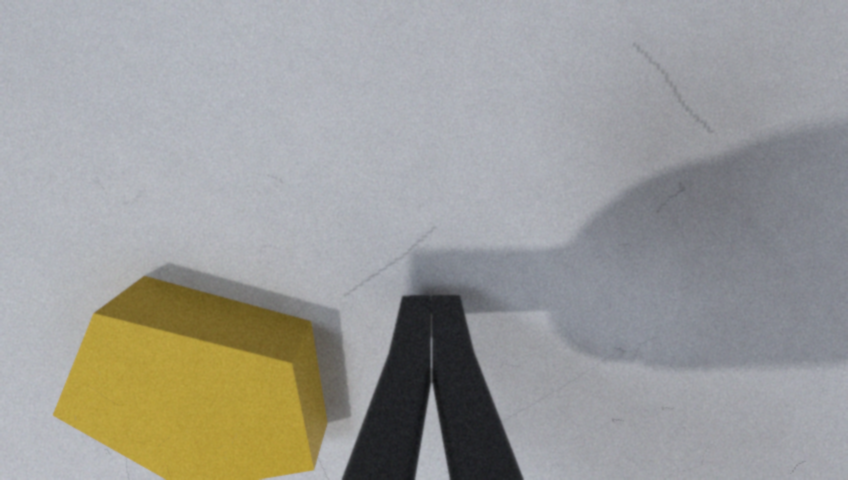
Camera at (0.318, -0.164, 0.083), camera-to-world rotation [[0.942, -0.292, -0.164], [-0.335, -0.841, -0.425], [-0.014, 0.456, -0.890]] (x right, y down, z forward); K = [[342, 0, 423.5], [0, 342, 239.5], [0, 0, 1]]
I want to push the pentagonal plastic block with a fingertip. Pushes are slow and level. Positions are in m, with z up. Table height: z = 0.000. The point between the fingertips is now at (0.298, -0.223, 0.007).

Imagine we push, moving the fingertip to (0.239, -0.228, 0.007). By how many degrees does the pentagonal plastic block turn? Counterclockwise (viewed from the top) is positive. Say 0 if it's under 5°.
0
